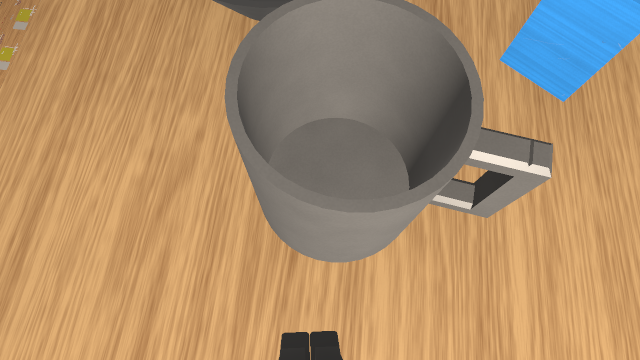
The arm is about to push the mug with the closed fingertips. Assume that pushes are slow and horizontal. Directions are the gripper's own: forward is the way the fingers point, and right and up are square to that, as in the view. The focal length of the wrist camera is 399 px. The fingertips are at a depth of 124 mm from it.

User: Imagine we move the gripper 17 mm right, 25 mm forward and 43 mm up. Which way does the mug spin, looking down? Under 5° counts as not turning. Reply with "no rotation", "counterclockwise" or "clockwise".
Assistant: no rotation

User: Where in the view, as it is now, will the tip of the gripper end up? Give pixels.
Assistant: (354, 190)

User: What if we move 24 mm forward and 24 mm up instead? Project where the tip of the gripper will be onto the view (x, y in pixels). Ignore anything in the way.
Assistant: (307, 242)

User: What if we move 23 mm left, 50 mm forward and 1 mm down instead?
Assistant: (256, 279)

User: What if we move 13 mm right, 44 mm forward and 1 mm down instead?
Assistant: (339, 284)
